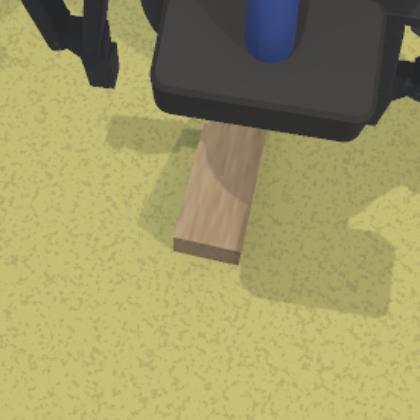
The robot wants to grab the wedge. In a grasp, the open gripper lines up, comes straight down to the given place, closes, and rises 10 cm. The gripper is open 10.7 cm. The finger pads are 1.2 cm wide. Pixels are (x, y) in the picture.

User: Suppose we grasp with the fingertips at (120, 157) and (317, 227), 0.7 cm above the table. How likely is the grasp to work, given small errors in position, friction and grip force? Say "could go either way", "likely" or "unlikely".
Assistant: likely
